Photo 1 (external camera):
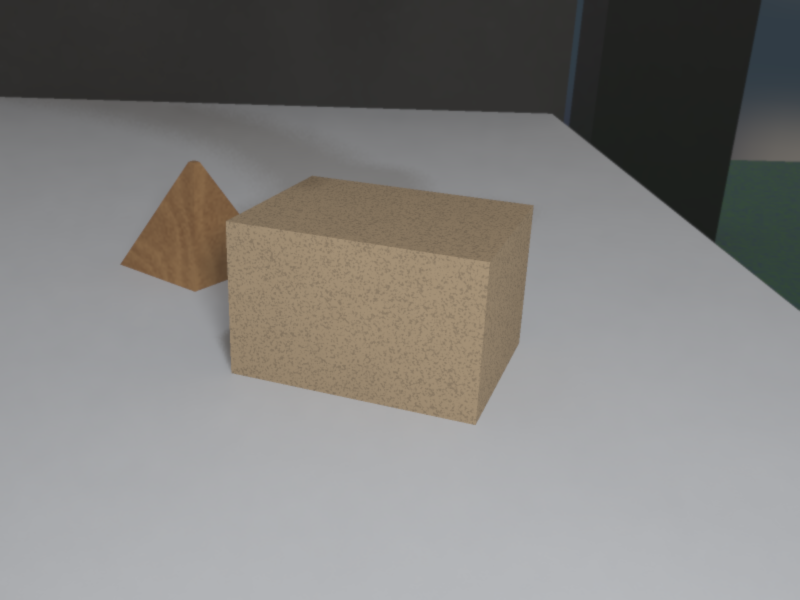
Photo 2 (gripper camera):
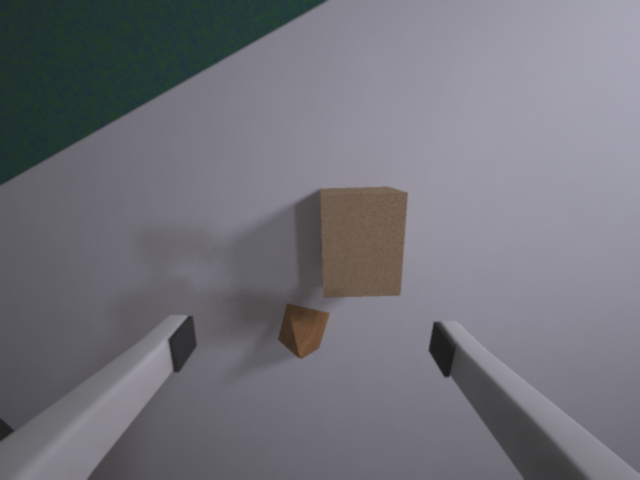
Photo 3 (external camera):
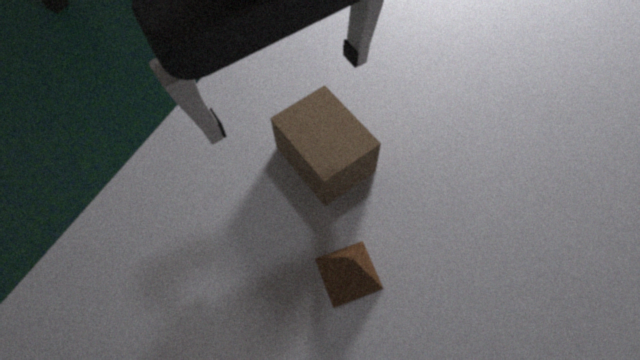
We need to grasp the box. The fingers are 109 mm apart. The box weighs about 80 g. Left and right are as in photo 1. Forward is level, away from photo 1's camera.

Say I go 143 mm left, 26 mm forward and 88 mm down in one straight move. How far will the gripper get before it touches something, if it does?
All the way
